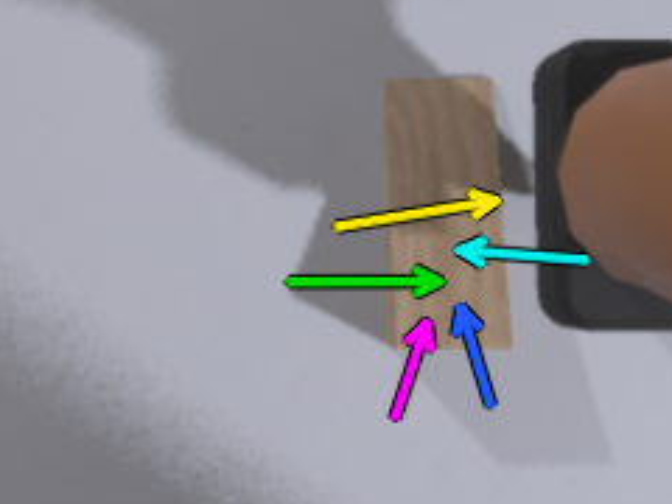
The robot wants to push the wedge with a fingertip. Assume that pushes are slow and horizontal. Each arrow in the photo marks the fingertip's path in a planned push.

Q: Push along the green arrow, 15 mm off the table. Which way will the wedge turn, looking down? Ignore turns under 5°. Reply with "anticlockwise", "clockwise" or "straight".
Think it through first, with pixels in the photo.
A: The push goes from [290, 282] to [439, 281].
In the photo, it goes mostly right.
The center of mass is at [444, 248].
The push's line passes below the center of mass.
Pushing right, below the center of mass, turns it counterclockwise.
Answer: anticlockwise
